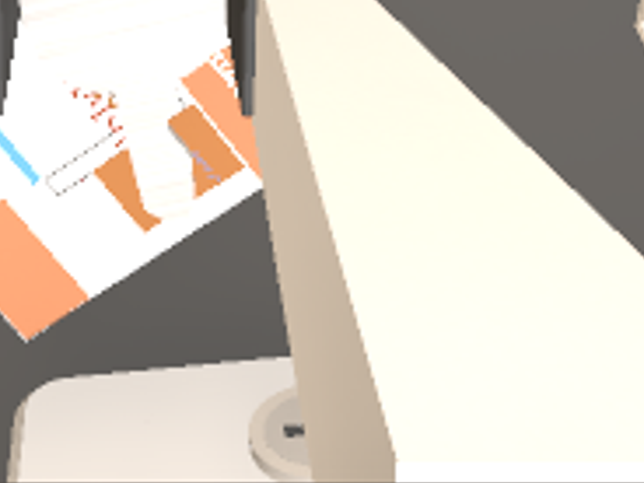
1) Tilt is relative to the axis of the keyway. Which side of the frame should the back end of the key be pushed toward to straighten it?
Right
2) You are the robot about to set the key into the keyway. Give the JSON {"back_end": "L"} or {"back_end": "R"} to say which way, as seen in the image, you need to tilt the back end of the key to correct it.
{"back_end": "R"}
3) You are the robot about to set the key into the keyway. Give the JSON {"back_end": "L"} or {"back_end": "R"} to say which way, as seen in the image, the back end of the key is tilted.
{"back_end": "L"}
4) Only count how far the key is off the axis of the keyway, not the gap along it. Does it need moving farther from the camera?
No.
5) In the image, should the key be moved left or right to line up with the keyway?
Right
